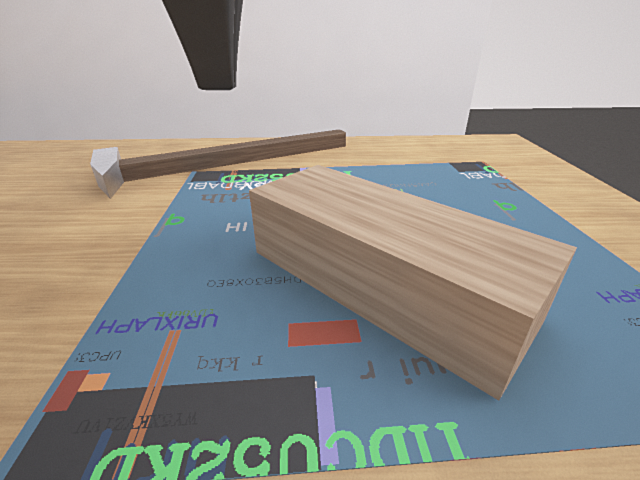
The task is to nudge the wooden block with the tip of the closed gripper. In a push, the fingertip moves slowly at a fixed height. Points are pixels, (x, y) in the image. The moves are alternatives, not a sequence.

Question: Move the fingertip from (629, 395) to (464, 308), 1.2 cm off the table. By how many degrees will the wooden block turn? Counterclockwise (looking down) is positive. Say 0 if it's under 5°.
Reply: 0

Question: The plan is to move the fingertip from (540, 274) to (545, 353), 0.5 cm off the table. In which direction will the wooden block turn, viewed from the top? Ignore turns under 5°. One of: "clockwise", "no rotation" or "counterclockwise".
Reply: clockwise

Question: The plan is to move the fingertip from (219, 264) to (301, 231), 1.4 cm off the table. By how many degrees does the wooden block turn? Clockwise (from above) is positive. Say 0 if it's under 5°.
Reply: 20

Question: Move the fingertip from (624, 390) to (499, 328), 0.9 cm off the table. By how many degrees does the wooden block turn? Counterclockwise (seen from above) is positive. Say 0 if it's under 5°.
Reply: 0

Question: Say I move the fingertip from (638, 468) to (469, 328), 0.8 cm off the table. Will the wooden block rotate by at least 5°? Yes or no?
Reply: No
